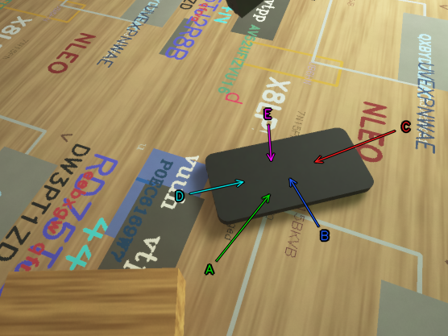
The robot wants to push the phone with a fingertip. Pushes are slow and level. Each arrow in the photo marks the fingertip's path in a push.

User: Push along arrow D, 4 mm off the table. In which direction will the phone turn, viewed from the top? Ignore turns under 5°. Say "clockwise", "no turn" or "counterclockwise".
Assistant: no turn
